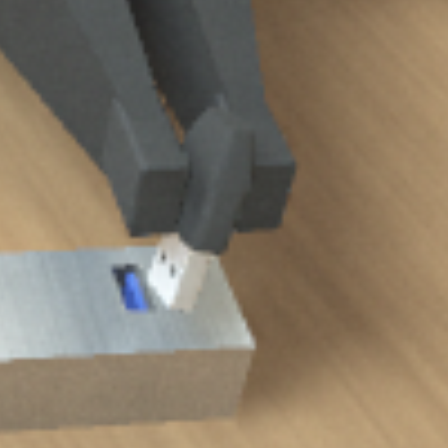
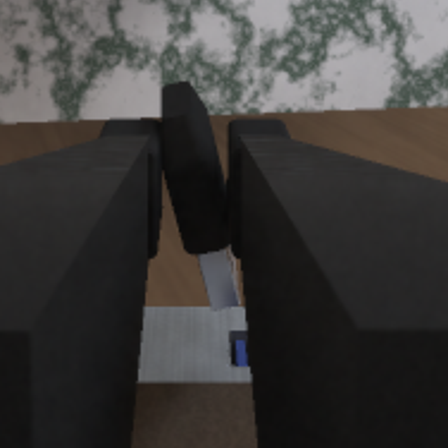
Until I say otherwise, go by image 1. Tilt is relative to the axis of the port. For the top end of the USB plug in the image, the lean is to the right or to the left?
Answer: right
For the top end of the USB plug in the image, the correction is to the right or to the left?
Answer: left
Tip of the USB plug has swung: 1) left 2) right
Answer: 1
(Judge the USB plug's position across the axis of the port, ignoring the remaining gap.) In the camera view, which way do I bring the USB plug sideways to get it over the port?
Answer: To the left
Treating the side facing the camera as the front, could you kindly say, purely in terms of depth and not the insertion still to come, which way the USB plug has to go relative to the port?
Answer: Toward the back
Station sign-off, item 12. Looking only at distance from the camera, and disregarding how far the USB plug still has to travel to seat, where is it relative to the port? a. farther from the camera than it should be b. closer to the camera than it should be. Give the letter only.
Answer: b
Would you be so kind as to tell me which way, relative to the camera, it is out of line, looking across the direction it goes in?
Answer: Toward the camera
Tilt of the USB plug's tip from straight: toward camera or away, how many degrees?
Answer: Toward, 19.6°
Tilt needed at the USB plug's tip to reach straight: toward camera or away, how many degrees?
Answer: Away, 19.6°
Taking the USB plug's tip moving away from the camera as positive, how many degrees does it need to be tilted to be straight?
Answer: 19.6°
